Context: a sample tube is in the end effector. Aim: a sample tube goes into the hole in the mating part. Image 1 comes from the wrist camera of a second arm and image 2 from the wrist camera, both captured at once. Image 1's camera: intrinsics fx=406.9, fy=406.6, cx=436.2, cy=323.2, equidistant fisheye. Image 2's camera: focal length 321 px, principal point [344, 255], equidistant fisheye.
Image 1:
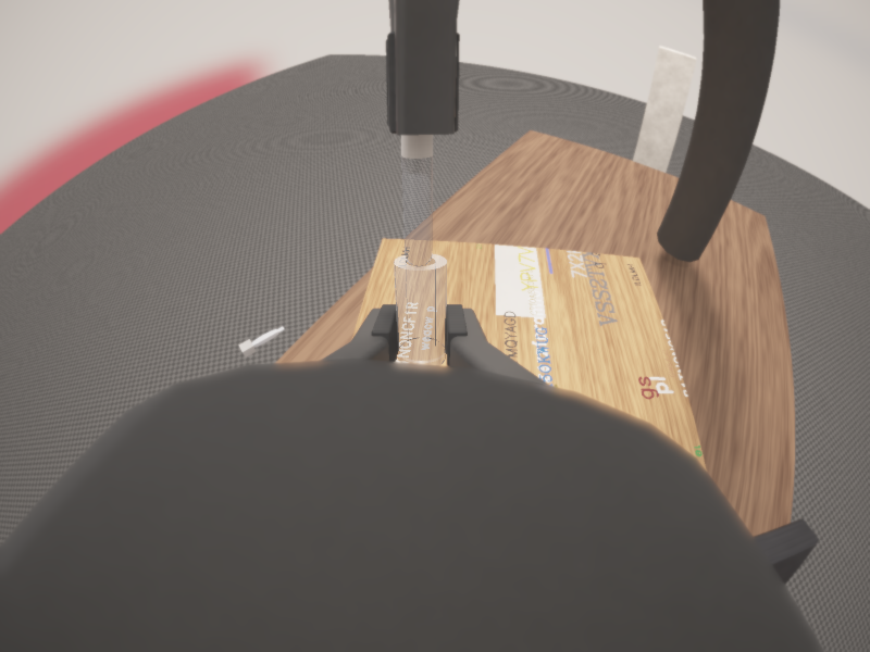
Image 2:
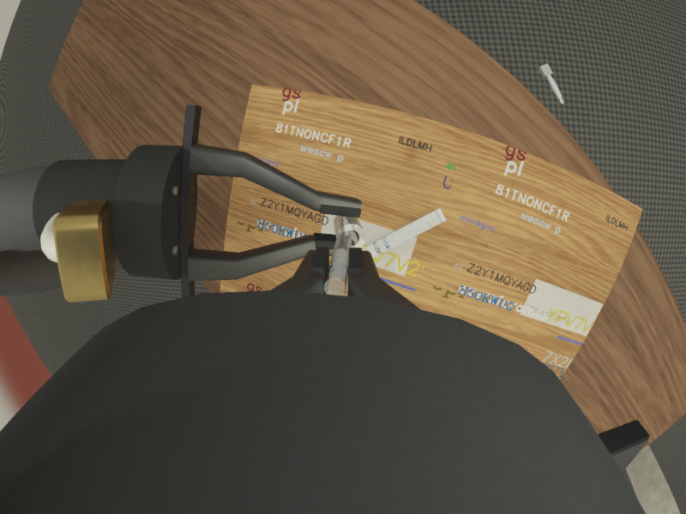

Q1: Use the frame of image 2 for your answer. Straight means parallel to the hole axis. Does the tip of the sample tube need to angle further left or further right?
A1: Further left
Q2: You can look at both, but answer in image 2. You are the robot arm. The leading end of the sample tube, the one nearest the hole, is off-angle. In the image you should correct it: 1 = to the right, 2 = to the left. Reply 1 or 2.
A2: 2
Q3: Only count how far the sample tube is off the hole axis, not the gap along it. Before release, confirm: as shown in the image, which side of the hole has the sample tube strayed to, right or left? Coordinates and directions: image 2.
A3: Left
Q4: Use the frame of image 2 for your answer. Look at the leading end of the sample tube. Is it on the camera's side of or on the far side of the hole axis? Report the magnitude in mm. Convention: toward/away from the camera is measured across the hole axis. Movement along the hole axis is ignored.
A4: 2.0 mm to the camera's side
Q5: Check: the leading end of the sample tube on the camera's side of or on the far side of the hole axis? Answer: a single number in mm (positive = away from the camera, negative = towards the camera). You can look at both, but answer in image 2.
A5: -2.0
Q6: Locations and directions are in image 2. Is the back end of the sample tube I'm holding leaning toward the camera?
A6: Yes.
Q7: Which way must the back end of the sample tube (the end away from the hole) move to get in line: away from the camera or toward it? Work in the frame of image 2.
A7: Away from the camera
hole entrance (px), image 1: [420, 261]
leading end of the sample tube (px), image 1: [418, 264]
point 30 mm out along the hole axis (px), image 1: [419, 162]
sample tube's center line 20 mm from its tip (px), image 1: [417, 200]
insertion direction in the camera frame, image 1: [0.00, 0.88, 0.47]
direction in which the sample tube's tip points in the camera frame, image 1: [-0.01, 0.81, 0.59]
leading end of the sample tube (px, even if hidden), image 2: [344, 236]
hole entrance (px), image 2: [351, 238]
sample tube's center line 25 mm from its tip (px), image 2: [341, 251]
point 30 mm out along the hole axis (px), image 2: [358, 257]
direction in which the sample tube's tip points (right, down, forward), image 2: [0.05, -0.33, 0.94]
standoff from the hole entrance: 0.2 mm
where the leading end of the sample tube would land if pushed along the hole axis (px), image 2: [344, 236]
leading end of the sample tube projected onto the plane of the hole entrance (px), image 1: [418, 265]
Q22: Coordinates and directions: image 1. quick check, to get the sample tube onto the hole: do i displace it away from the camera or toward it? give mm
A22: away from the camera, 3.8 mm
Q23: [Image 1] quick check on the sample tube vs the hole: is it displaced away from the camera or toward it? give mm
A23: toward the camera, 3.8 mm
